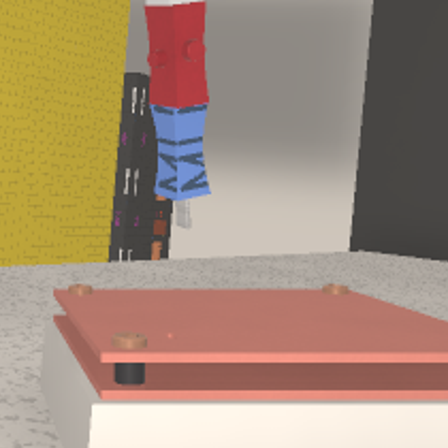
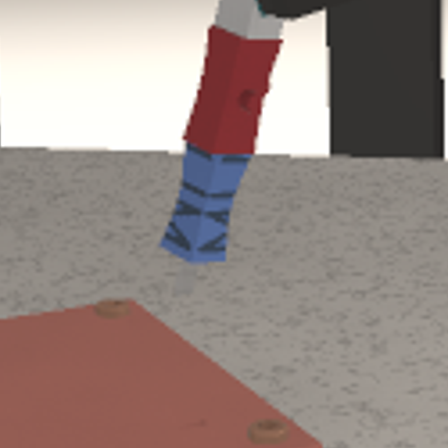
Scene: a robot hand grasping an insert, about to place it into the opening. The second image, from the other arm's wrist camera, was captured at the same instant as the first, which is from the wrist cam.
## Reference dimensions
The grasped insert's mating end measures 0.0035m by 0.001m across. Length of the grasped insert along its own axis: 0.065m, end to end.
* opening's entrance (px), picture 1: (171, 335)
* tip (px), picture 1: (183, 226)
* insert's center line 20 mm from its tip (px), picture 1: (178, 112)
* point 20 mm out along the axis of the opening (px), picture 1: (172, 220)
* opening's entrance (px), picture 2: (193, 424)
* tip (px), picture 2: (182, 293)
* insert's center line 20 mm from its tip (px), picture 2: (215, 157)
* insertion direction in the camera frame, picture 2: [-0.02, 0.97, 0.24]
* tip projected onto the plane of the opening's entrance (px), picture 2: (184, 420)
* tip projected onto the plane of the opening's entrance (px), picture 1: (182, 335)
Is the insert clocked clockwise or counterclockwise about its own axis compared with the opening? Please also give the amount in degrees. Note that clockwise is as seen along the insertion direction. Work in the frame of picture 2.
Unclear from this view: somewhere between 5° counterclockwise and 39° counterclockwise. A closer look or another angle would help.
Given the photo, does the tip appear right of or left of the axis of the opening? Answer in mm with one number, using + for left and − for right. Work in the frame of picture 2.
1.3
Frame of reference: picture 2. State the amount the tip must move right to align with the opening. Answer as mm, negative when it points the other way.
1.3
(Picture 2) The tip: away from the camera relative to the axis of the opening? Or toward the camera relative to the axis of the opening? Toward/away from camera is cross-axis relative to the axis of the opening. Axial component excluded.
away
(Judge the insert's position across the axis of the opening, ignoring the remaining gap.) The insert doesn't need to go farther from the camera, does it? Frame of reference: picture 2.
No, it doesn't.
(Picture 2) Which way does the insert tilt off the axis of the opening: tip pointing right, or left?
left
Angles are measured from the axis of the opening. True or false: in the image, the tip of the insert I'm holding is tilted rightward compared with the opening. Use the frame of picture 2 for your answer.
False
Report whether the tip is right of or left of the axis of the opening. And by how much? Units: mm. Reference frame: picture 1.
1.9 mm right
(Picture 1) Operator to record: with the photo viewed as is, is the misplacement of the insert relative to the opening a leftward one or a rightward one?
Rightward
